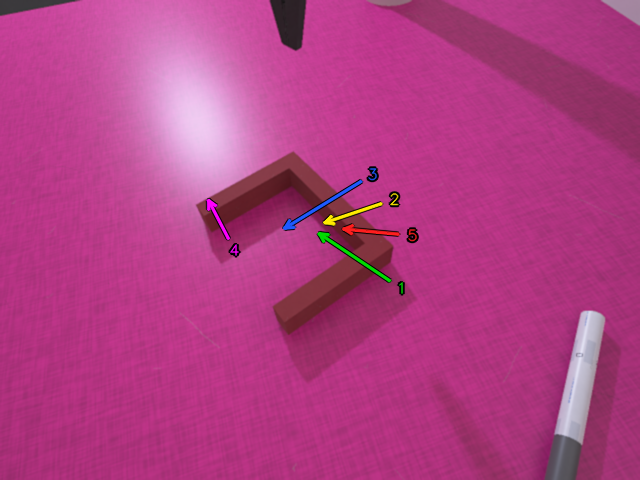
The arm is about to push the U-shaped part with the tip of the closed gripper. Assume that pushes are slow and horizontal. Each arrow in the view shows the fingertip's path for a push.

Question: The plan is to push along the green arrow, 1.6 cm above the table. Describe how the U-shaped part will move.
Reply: It slides along with almost no turn.
